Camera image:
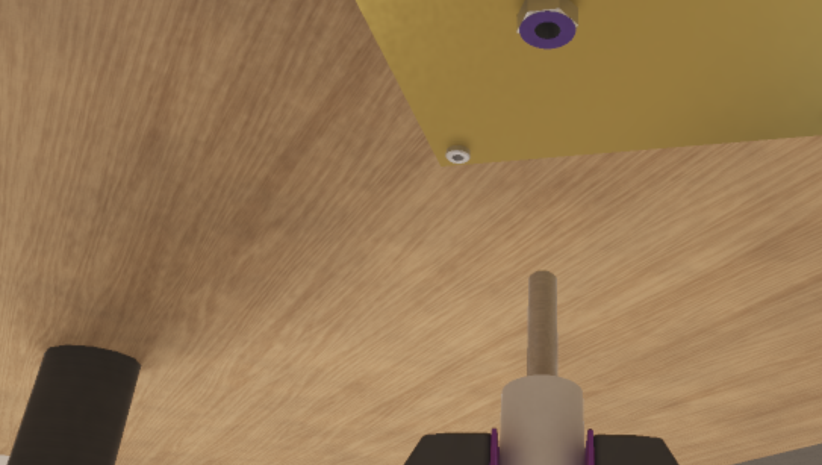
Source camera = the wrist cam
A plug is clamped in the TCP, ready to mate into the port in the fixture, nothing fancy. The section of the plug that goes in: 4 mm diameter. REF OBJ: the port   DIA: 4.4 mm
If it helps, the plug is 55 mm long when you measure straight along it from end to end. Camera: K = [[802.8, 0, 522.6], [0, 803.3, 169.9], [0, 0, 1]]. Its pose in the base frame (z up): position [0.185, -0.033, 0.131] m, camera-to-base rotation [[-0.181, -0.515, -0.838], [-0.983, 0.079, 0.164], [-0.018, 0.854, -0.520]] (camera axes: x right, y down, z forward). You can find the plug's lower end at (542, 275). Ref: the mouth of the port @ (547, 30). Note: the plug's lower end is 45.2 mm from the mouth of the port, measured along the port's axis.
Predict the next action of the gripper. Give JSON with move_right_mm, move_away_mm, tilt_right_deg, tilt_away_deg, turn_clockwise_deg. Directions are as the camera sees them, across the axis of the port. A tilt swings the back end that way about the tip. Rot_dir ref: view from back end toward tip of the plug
{"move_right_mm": 0.6, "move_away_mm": -0.1, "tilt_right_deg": 0, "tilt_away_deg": 11, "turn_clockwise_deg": 0}
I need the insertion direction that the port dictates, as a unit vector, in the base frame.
[0.00, 0.00, -1.00]
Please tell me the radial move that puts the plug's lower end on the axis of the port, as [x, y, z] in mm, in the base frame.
[0.0, -0.6, 0.0]
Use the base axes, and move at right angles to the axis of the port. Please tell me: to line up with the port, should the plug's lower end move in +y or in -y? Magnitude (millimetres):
0.6 mm -y
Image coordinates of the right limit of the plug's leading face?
(552, 275)
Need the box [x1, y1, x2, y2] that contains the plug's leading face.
[532, 270, 552, 281]
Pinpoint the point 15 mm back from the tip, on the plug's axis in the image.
(542, 372)
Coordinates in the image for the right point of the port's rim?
(560, 30)
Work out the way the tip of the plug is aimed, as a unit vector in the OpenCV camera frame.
[0.02, -0.74, 0.67]
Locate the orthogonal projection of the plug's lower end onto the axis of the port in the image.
(546, 275)
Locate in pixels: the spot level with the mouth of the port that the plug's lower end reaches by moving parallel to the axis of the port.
(544, 30)
